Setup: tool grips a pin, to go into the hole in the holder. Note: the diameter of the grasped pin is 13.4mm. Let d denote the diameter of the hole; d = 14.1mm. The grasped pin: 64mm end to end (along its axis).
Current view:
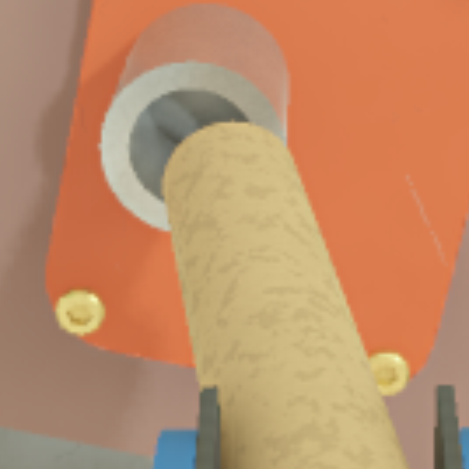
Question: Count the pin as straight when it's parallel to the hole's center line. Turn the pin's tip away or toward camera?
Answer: away
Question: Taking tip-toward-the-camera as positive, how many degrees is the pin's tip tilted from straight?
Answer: 3 degrees
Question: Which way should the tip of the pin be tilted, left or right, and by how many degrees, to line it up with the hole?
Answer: Right, 11 degrees
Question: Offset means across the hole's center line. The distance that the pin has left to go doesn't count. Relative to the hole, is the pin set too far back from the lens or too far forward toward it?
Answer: Too far forward toward the lens, 2.5 mm.
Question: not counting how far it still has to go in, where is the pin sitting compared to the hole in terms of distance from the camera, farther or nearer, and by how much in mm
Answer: nearer, 2.5 mm
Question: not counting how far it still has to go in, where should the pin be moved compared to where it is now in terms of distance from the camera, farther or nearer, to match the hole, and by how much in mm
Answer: farther, 2.5 mm
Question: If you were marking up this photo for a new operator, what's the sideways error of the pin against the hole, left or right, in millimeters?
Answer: Right, 4.4 mm
